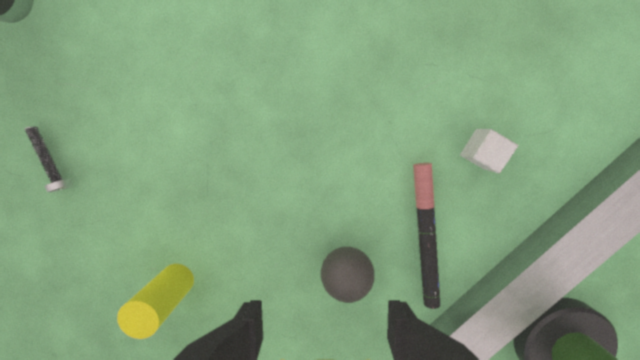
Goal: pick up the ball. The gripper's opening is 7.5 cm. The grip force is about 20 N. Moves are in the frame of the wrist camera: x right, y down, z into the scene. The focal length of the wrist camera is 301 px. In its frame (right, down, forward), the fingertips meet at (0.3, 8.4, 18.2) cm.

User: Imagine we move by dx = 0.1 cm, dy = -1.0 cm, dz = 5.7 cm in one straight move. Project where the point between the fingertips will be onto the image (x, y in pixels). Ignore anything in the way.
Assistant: (324, 273)

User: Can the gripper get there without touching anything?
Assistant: Yes.
